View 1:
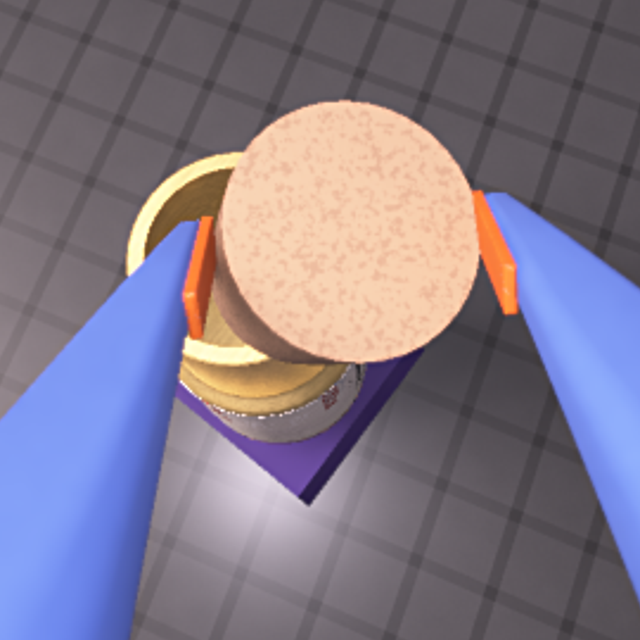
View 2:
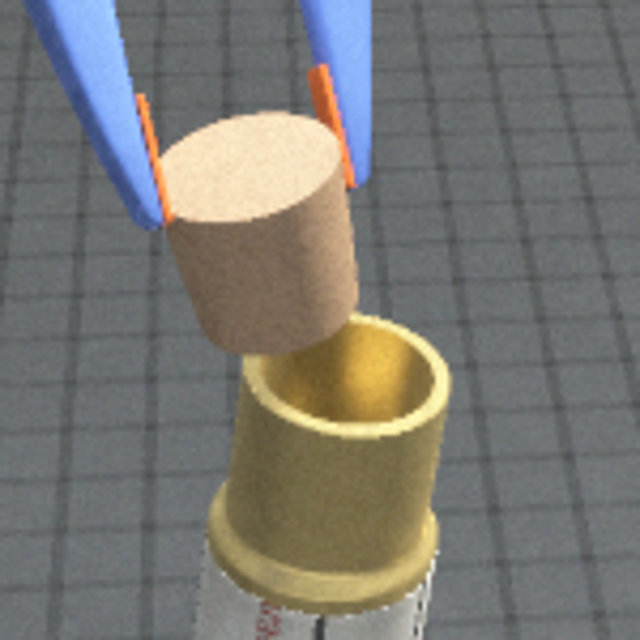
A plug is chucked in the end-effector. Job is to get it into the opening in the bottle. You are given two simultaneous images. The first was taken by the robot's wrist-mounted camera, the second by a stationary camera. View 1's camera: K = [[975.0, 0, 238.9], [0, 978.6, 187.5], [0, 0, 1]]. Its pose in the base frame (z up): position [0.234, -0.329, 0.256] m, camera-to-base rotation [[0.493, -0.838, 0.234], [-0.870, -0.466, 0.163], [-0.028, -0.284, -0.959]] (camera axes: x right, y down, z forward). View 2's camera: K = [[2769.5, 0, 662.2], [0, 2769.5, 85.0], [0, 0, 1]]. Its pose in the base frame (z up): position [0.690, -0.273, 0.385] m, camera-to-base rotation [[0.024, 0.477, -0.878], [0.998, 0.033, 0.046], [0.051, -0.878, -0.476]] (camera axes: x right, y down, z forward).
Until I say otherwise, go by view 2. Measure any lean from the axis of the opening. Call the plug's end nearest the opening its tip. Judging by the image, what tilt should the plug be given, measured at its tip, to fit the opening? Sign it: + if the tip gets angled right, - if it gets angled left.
-17°
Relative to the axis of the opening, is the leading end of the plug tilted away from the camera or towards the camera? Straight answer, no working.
away
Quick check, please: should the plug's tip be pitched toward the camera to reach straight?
Yes
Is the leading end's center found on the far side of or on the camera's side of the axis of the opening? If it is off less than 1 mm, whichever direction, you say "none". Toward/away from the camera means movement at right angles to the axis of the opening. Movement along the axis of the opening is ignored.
none
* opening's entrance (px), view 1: x=234, y=254
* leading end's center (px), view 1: x=300, y=270
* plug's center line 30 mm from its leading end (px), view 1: x=351, y=229
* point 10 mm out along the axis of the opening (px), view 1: x=226, y=236
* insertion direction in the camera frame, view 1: [0.13, 0.36, 0.93]
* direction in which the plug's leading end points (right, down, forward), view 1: [-0.15, 0.25, 0.95]
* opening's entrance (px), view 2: x=347, y=371
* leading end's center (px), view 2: x=279, y=306
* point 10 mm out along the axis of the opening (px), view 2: x=354, y=327
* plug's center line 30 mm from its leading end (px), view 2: x=246, y=172
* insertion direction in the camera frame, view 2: [-0.18, 0.86, 0.48]
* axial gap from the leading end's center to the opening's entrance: 12.3 mm
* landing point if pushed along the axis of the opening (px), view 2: x=272, y=361
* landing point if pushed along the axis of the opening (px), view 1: x=305, y=290
